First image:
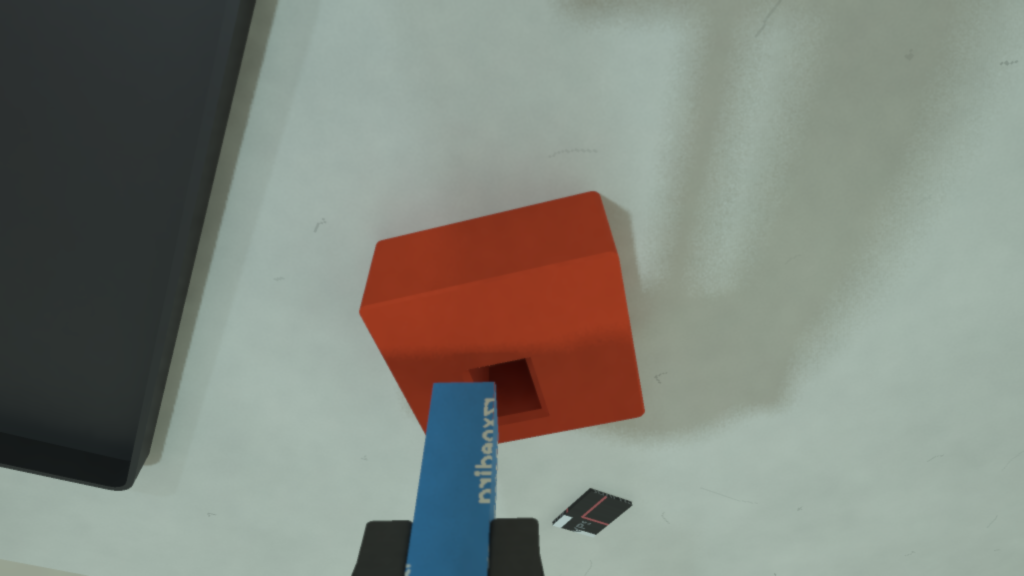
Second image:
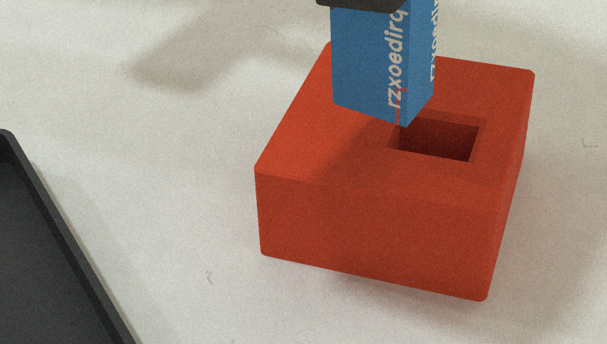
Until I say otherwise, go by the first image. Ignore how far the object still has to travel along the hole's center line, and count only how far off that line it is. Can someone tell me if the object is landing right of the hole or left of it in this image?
It's landing left of it.
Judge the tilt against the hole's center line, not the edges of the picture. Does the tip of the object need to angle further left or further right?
Further left
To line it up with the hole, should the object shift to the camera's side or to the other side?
the other side
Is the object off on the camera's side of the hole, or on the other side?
the camera's side
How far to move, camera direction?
10.2 mm away from the camera.
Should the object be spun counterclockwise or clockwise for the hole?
Counterclockwise
